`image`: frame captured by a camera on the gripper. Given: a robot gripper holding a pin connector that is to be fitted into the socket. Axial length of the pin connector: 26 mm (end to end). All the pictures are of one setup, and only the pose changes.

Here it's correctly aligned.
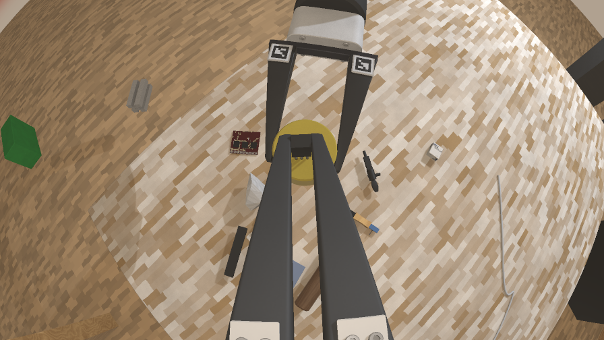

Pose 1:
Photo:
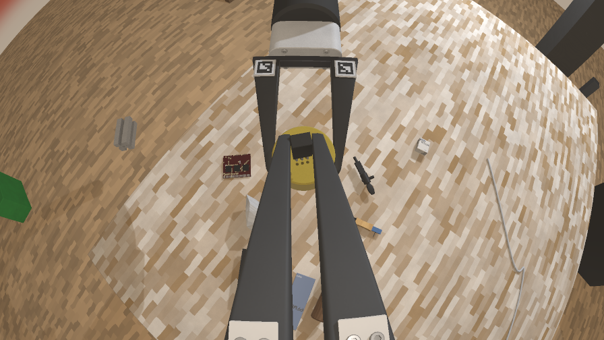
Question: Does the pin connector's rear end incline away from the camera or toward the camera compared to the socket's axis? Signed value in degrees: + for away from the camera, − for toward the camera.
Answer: 0
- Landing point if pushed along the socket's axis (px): (301, 160)
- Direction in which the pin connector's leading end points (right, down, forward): [0.01, 0.32, 0.95]

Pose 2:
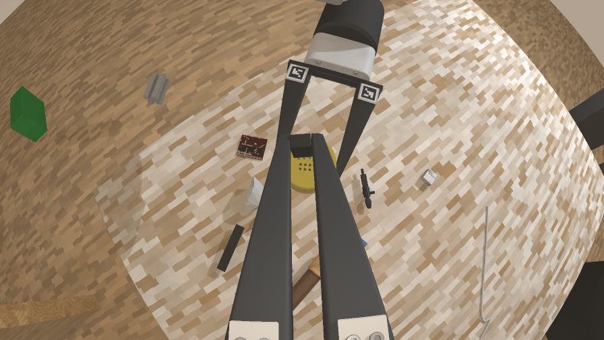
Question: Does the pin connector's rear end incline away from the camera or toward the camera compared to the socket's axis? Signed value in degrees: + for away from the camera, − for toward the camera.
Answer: -1
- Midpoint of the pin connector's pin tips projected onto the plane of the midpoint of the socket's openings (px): (302, 169)
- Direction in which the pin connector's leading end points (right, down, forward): [0.09, 0.28, 0.96]

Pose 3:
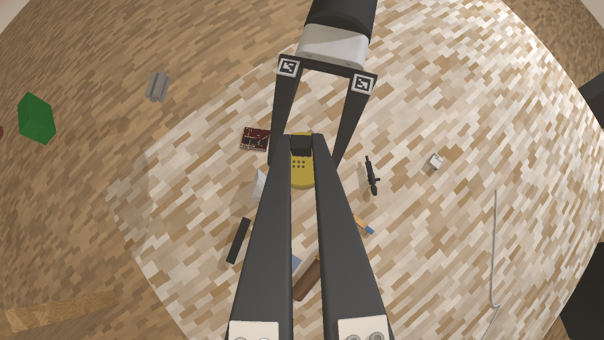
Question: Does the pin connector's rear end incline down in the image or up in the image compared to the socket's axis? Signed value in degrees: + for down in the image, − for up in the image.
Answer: +2
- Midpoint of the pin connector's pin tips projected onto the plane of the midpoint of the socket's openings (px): (304, 164)
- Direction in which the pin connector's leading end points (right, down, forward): [0.06, 0.20, 0.98]

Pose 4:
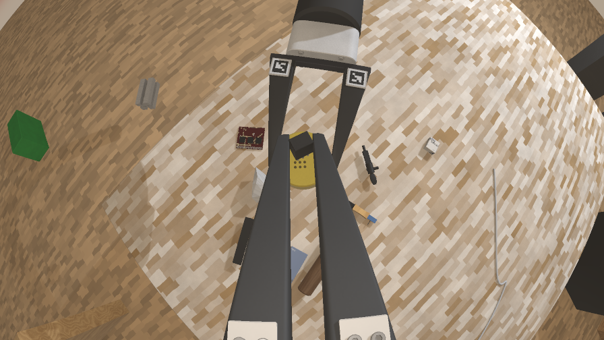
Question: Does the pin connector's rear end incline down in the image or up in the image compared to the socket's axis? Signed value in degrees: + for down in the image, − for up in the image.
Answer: -4
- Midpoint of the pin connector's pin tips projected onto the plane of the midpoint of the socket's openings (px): (302, 164)
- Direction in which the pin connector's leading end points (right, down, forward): [0.01, 0.25, 0.97]
